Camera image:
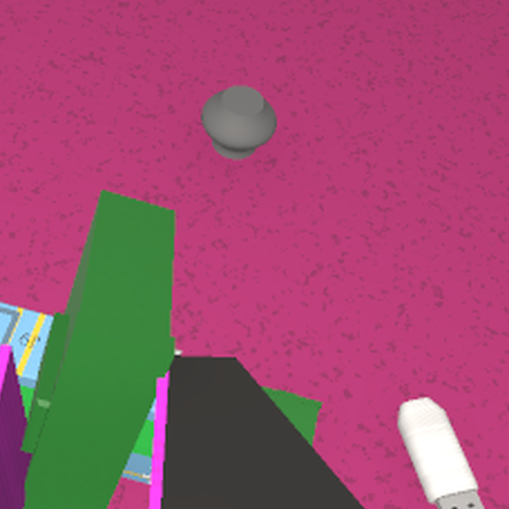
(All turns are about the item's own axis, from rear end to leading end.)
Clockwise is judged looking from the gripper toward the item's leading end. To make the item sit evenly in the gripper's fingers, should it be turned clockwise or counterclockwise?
counterclockwise

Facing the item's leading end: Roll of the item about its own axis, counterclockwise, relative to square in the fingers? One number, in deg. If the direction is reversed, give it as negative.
17
